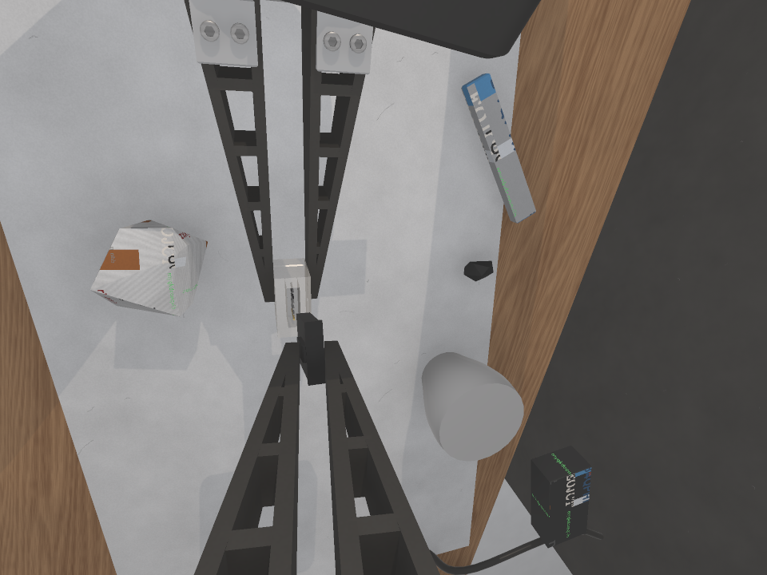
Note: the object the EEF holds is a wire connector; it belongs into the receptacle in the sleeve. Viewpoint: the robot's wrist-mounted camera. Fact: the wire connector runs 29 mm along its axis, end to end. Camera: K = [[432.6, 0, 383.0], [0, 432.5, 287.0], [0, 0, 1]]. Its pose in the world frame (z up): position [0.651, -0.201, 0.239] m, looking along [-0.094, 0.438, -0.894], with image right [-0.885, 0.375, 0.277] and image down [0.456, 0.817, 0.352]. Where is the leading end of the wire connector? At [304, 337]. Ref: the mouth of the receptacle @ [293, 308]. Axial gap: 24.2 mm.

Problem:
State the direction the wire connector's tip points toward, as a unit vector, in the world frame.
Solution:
[0.14, 0.26, -0.95]

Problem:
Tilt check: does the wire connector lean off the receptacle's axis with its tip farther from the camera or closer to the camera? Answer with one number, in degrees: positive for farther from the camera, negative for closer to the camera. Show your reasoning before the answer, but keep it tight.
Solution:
Tip at [304, 337]
20 mm back along its center line: [311, 347]
If it were straight, that would be at [311, 367]
The difference has a component of 17.7 px closer to the camera
At about 2.57 px/mm, that's 17.7 / 2.57 = 6.9 mm
Its back end leans asin(6.9 / 20) = 20° that way, so its tip points farther from the camera
So: 20

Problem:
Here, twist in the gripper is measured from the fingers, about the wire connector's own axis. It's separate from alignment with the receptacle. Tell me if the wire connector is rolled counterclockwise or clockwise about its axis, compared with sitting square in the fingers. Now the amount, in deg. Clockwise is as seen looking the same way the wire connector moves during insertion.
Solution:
Counterclockwise, 3°

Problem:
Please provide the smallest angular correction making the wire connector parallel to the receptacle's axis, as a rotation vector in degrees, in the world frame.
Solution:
[-18, 9, 0]

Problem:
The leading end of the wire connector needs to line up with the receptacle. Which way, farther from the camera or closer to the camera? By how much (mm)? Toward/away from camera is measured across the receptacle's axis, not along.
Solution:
Closer, 0.3 mm

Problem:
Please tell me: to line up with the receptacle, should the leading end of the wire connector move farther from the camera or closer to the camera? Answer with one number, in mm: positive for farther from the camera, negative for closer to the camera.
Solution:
-0.3

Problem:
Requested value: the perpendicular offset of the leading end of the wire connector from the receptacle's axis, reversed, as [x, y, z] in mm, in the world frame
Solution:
[1.5, -0.8, 0.0]

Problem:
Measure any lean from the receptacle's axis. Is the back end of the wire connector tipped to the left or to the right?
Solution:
right

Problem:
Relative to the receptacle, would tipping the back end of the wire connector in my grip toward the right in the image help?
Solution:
No

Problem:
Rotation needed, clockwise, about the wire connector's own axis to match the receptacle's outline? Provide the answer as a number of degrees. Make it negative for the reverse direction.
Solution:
0
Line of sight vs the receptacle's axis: 27°
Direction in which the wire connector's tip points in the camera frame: [-0.29, -0.06, 0.96]
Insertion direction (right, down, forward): [-0.27, -0.40, 0.87]
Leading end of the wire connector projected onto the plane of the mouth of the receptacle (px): [298, 307]
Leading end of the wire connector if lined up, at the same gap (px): [300, 337]
